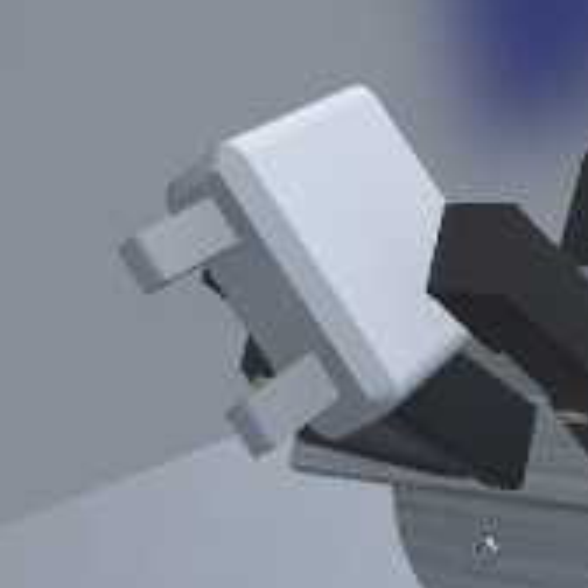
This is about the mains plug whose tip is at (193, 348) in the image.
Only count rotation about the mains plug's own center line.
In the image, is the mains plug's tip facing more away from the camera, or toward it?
toward
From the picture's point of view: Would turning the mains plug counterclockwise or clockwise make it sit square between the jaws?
clockwise
